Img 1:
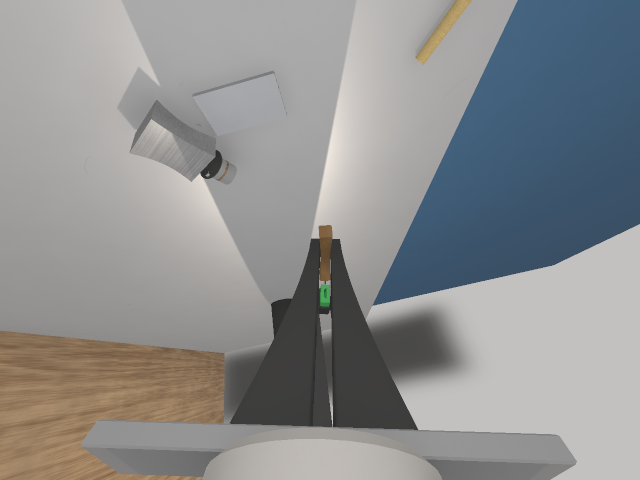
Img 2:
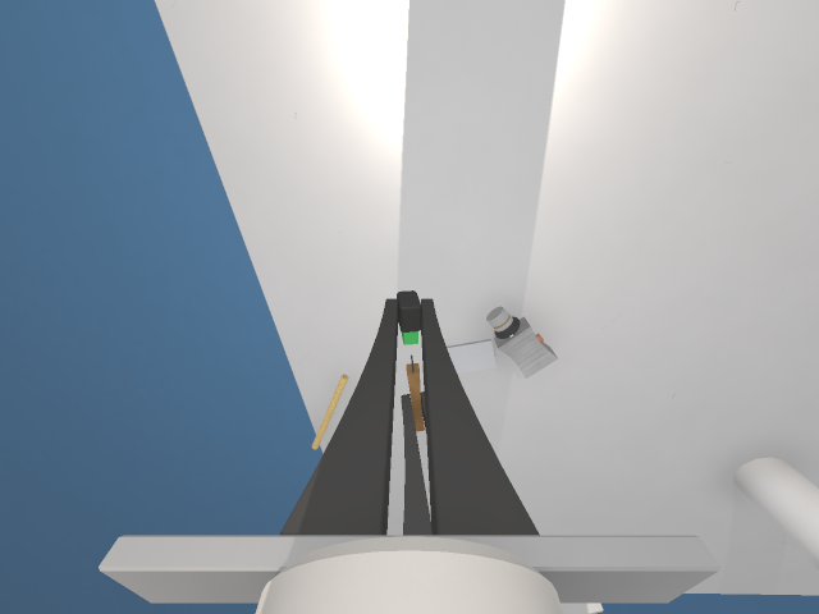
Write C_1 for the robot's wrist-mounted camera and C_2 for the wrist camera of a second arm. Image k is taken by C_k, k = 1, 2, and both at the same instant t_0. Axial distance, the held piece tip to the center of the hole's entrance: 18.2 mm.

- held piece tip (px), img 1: (324, 280)
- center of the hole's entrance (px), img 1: (325, 293)
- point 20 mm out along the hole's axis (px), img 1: (327, 282)
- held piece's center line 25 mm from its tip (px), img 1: (325, 263)
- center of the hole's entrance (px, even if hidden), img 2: (409, 336)
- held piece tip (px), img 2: (411, 358)
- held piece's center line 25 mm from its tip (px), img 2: (414, 388)
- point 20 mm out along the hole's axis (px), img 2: (409, 364)
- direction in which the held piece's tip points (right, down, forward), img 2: [-0.08, -0.86, -0.50]
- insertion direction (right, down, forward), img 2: [-0.01, -0.87, -0.49]
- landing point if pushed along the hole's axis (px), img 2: (411, 333)
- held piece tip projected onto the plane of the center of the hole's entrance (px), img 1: (323, 290)

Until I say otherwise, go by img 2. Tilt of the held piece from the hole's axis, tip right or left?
left

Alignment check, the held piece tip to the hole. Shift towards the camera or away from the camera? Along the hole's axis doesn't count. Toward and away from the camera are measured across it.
towards

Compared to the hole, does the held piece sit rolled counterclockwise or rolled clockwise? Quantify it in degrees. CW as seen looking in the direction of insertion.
4.5° counterclockwise

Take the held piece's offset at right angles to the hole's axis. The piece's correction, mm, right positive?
-1.6 mm

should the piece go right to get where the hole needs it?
no

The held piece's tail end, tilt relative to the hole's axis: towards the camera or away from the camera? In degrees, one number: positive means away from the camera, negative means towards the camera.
0.6

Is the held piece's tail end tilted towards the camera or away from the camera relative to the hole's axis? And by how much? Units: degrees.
0.6° away

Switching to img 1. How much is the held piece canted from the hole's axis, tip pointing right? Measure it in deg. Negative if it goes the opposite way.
4.1

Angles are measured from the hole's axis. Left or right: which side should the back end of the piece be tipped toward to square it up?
Right

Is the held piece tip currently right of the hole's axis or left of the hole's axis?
left

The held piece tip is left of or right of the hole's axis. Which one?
left

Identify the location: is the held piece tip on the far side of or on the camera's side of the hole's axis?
far side
